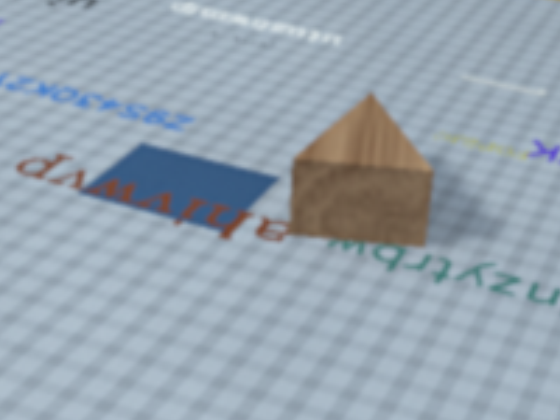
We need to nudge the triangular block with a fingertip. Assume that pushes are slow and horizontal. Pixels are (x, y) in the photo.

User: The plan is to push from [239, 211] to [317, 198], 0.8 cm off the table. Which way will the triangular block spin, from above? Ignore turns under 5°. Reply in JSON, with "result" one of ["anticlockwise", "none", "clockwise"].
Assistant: {"result": "anticlockwise"}
